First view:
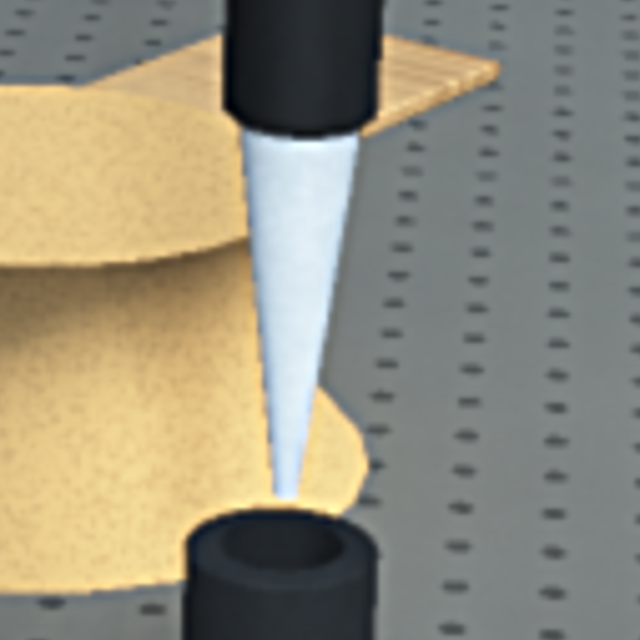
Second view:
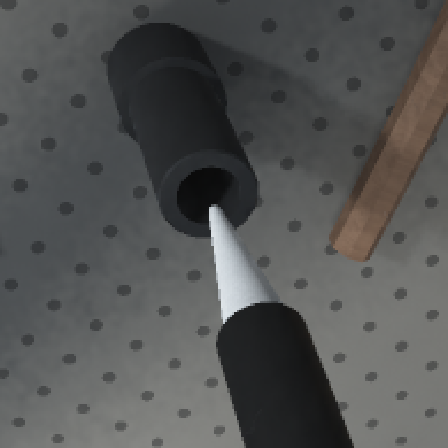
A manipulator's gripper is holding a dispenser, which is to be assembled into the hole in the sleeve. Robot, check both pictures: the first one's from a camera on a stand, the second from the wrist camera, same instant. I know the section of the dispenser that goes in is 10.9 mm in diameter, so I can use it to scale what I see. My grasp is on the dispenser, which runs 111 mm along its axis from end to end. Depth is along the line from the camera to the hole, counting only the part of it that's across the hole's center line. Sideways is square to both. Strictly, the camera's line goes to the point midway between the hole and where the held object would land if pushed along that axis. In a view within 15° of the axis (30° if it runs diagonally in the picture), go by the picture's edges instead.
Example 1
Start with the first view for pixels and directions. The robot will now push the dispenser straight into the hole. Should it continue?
Yes. It's lined up and straight, so guide it straight in.
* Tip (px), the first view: [285, 494]
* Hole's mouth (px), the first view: [281, 544]
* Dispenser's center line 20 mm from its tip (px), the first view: [292, 290]
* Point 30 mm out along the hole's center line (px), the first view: [293, 238]
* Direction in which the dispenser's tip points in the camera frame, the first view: [-0.06, 0.89, 0.46]
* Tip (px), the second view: [214, 211]
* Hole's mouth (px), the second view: [209, 195]
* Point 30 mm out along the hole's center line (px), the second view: [245, 292]
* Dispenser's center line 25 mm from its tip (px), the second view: [245, 293]
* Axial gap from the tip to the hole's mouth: 5.1 mm
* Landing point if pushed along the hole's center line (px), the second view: [209, 196]
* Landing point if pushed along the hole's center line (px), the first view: [283, 544]
